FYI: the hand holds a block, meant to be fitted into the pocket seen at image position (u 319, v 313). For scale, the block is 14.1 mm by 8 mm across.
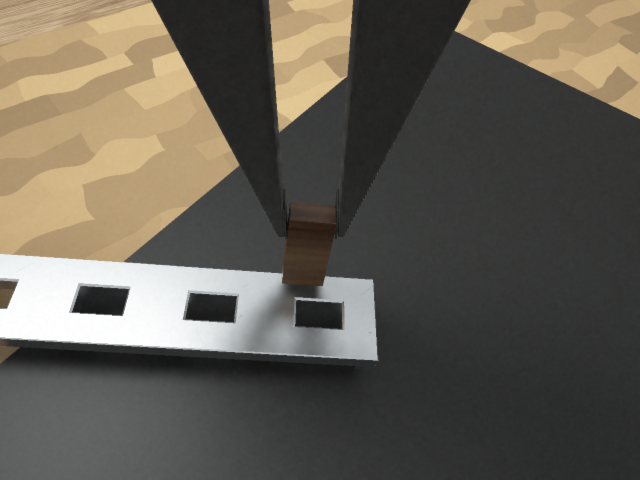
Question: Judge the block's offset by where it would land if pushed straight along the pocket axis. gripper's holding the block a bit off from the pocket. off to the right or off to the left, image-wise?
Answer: to the left
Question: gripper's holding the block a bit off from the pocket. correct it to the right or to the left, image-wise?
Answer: to the right
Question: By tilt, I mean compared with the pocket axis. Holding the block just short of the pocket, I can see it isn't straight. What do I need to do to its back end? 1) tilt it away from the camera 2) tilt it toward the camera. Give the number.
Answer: 2
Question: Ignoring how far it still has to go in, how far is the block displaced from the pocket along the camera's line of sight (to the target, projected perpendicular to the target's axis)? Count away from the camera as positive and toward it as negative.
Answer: +11 mm
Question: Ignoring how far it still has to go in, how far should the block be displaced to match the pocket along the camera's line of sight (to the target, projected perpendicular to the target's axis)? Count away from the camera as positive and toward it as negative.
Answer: -11 mm
